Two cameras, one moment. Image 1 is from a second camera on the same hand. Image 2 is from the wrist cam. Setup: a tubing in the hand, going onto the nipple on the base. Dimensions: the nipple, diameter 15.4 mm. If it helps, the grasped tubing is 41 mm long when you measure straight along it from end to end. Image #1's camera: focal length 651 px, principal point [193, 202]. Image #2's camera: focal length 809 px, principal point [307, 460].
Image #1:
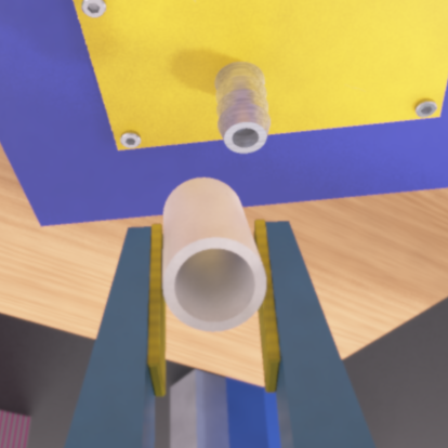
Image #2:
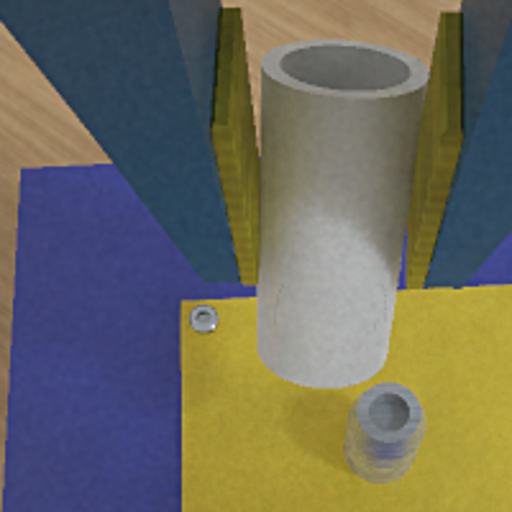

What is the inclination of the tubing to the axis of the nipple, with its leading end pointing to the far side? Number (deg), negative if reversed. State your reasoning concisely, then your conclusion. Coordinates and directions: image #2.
Leading end at [322, 348]
30 mm back along its center line: [337, 160]
If it were straight, that would be at [322, 248]
The difference has a component of 108.6 px to the far side
At about 7.07 px/mm, that's 108.6 / 7.07 = 15.4 mm
Its tail end leans asin(15.4 / 30) = 31° that way, so its leading end points to the near side
So: -31
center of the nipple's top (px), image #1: [245, 138]
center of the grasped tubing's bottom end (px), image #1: [202, 215]
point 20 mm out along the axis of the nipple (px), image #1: [250, 190]
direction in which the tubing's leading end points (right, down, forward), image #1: [-0.04, -0.31, 0.95]
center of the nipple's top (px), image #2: [389, 412]
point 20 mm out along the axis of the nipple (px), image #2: [399, 372]
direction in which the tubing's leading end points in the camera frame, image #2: [-0.05, 0.72, 0.69]
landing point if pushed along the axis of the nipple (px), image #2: [321, 408]
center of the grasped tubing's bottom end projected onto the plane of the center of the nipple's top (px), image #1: [200, 138]
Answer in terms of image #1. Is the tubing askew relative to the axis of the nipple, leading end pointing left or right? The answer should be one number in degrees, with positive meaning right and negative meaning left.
-4
